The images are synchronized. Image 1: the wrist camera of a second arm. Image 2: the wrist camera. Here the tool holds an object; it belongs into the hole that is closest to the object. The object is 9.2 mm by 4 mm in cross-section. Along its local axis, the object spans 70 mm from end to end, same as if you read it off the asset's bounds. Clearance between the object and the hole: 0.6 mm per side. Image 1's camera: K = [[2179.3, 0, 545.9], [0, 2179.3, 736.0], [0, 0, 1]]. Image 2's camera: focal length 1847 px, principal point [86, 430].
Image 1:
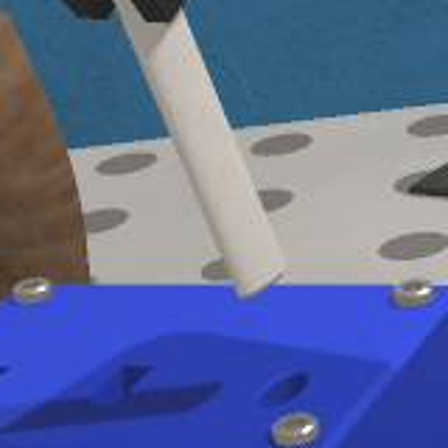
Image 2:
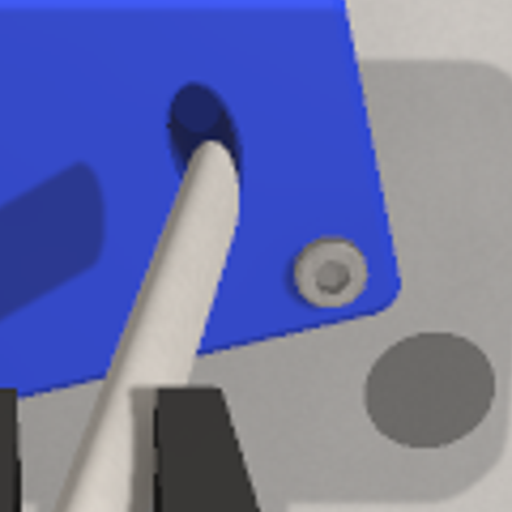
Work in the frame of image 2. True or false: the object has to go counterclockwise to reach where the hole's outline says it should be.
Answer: True.
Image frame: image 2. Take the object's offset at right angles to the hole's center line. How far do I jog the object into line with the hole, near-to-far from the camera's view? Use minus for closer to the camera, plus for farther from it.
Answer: +1.2 mm
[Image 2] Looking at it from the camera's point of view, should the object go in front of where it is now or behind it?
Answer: behind
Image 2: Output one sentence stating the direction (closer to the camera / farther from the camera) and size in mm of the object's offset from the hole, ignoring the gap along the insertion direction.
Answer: The object is 1.2 mm closer to the camera.
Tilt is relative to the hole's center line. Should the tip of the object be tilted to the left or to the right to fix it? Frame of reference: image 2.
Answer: The tip should be tilted to the left.
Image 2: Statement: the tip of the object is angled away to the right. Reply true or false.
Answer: true
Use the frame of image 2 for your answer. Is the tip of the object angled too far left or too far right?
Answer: Too far right
